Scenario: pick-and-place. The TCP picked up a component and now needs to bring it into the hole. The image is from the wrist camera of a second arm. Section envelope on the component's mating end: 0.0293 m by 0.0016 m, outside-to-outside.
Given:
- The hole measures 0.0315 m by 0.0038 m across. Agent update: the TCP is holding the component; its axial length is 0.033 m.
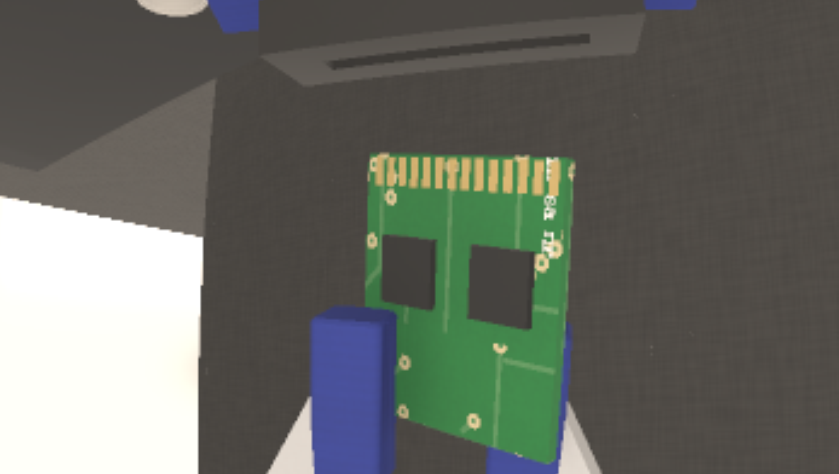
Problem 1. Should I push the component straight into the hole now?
No. Swing the component's tail end 5.9° right and 8.0° closer to the camera, pivoting on its leading end. Turn it 31.7° clockwise, as seen from its tail end. Then slide it straight in.

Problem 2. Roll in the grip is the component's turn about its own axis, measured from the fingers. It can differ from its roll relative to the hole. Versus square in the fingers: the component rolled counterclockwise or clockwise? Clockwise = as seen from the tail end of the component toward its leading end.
counterclockwise
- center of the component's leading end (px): [461, 154]
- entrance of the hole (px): [456, 50]
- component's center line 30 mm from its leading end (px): [451, 407]
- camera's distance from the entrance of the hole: 9.1 cm
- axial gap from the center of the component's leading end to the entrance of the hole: 12.4 mm
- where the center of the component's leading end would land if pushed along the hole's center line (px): [455, 51]
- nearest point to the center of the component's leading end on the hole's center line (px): [462, 154]
